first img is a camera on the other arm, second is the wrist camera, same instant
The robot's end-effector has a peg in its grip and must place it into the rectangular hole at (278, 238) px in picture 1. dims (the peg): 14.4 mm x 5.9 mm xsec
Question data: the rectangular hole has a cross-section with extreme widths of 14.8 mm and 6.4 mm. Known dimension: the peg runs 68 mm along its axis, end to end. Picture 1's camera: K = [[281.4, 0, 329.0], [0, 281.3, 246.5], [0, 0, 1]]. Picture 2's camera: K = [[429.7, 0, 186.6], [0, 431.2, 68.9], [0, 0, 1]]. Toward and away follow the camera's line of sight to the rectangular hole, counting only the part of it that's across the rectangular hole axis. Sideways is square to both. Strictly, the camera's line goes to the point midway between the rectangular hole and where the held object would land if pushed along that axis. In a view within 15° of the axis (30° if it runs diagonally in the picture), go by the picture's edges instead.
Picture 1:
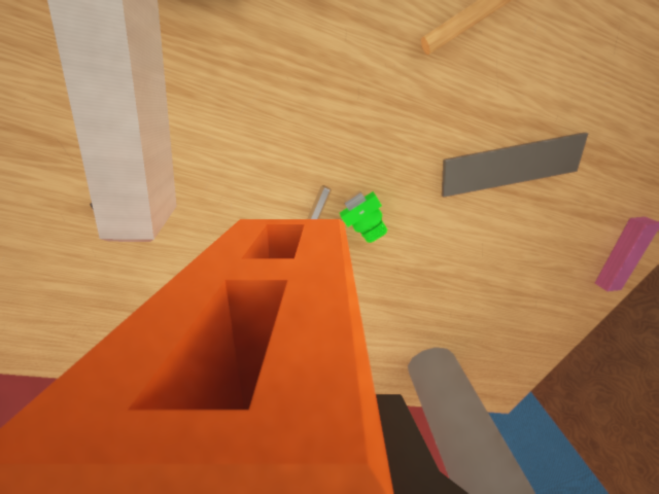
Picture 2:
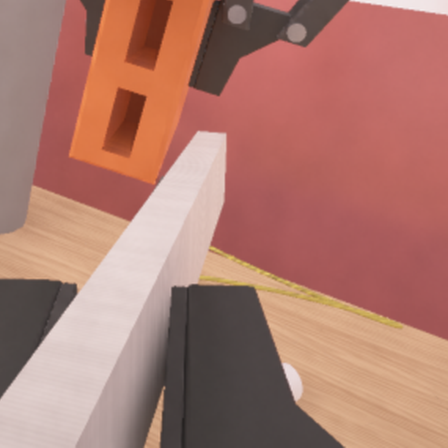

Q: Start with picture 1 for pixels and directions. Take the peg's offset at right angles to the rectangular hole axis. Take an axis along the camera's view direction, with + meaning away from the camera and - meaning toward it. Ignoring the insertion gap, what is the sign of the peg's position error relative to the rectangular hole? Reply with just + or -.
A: +

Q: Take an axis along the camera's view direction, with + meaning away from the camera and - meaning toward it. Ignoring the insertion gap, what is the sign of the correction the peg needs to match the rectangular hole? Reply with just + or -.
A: -

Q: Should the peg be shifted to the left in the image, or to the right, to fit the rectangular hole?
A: It should be shifted to the right.

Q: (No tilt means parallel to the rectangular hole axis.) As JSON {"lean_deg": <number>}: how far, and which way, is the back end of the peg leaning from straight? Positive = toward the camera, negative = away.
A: {"lean_deg": 6}

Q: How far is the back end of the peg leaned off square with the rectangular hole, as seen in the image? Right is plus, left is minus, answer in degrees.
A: 5°

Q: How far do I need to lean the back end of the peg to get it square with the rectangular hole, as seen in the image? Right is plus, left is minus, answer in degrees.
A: -5°

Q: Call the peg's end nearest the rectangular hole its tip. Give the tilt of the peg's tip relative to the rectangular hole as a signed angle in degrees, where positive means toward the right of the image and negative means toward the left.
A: -5°

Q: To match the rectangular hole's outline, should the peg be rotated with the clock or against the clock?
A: with

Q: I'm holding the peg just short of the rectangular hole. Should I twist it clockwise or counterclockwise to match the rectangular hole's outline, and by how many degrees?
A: Clockwise, 16 degrees.

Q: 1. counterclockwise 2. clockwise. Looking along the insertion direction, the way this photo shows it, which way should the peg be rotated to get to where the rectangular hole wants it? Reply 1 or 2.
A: 2
